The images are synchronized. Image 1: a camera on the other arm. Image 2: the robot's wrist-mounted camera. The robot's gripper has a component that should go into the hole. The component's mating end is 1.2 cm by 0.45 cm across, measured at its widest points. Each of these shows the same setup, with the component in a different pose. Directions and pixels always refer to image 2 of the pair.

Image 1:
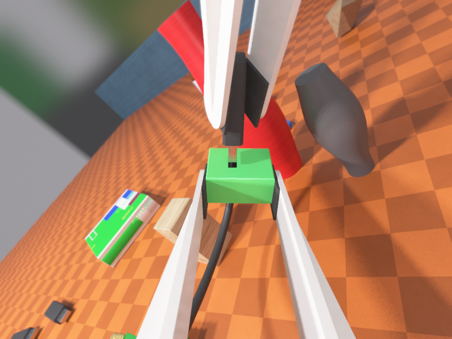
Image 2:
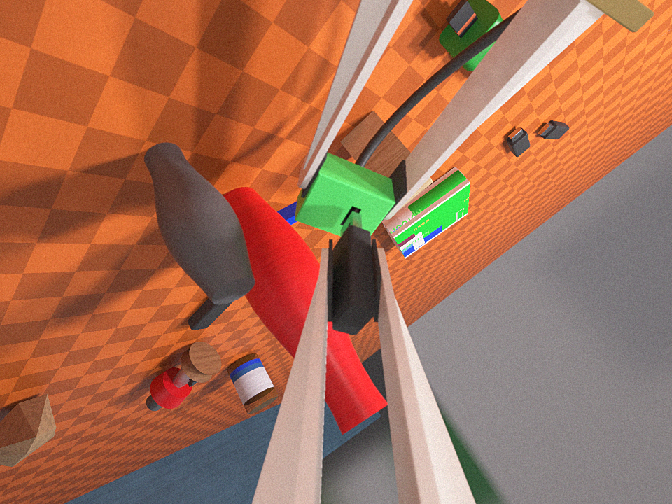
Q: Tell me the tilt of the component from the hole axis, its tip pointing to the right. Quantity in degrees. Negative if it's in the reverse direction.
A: 0.0
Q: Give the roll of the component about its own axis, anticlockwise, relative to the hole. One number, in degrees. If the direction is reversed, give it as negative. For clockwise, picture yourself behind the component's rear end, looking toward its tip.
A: 0.0
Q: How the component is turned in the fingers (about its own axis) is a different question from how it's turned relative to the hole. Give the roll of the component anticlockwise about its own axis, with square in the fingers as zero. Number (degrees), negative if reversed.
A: -25.3
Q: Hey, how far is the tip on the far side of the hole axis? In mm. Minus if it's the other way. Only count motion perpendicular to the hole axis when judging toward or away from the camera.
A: 0
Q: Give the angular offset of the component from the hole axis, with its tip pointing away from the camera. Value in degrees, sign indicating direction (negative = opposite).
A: 0.0
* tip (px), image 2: (350, 222)
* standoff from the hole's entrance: 3 mm

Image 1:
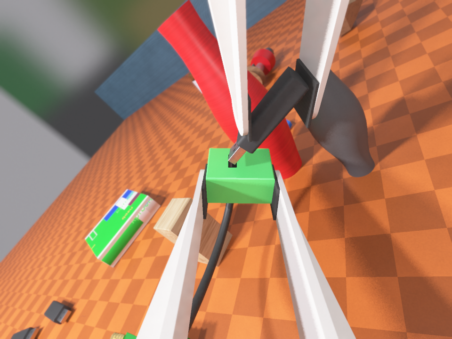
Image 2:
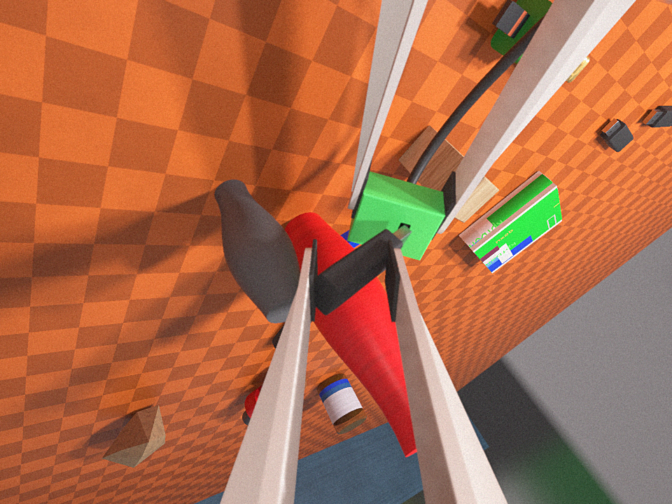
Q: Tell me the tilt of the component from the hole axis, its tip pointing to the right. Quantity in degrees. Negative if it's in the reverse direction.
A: 30.9
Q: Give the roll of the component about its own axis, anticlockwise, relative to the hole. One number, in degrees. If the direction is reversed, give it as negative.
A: -6.0
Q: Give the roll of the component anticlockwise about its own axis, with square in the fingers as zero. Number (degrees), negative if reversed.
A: -23.4
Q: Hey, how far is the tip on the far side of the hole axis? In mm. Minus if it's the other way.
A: -1
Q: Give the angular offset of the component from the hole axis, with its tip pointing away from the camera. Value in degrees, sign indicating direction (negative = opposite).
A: 12.1
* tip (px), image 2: (402, 237)
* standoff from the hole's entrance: 4 mm

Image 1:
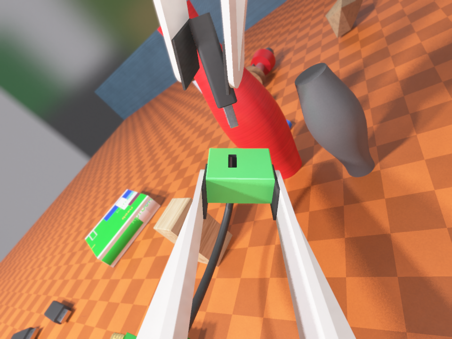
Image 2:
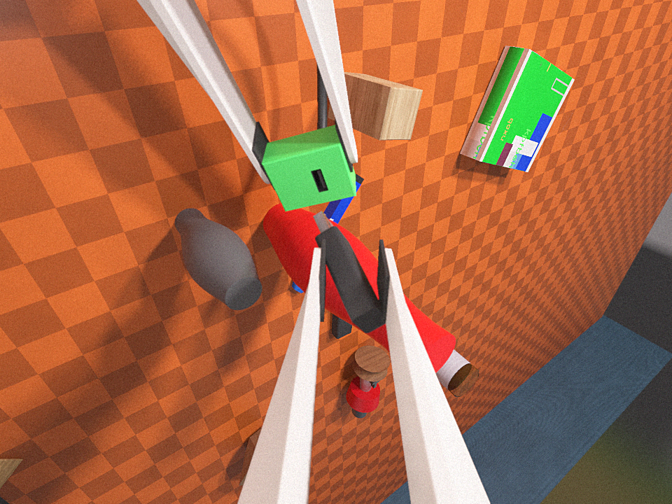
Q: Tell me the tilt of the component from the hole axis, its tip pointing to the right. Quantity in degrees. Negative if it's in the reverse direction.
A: -21.3
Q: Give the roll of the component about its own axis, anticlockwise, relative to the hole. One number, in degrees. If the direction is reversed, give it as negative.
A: 9.8
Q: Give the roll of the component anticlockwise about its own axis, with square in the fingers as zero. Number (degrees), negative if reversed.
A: 24.5
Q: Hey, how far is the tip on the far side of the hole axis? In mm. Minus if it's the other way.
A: 7
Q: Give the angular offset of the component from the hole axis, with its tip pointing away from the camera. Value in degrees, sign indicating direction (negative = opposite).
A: -4.6
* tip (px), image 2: (322, 220)
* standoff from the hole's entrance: 19 mm

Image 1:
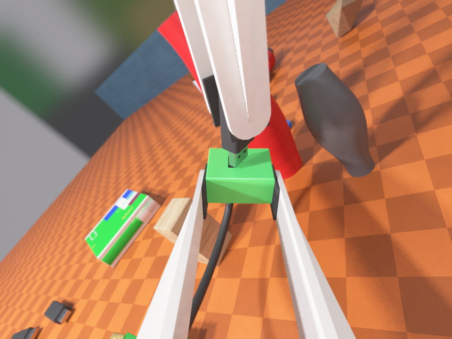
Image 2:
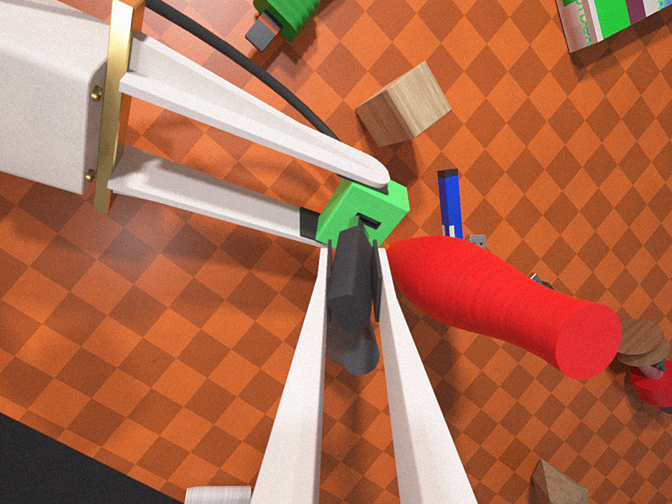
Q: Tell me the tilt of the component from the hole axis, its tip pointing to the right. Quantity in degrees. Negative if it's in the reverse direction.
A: 3.6
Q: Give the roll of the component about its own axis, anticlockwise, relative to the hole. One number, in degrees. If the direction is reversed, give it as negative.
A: -35.7
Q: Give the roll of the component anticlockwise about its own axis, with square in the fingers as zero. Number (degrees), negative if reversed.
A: 26.4
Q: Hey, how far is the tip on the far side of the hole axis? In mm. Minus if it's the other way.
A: 2
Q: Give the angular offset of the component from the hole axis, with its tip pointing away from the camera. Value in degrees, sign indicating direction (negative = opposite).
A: 4.3
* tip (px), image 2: (359, 227)
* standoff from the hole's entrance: 2 mm
